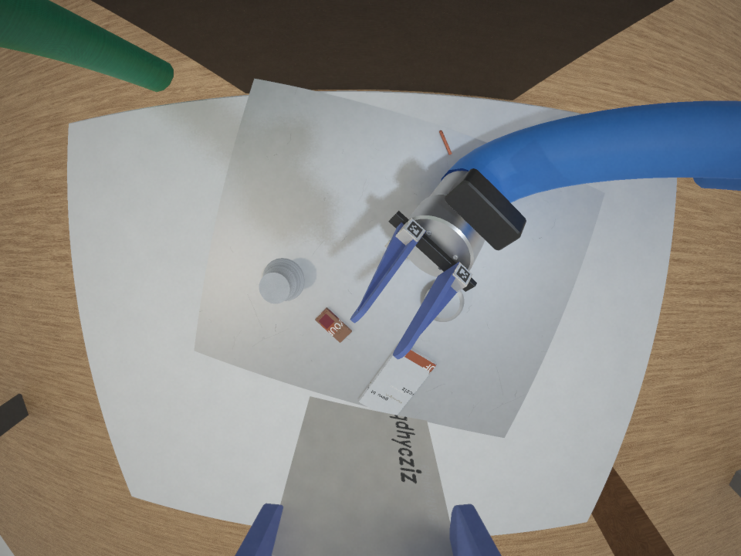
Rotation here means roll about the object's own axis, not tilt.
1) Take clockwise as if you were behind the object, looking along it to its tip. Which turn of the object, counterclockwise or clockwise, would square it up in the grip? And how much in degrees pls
14 degrees counterclockwise
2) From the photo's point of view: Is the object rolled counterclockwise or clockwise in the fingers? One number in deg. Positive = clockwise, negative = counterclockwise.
14
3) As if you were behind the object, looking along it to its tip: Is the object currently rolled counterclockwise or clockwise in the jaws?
clockwise
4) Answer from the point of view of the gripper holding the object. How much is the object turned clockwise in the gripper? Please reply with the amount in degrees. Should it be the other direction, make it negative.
14
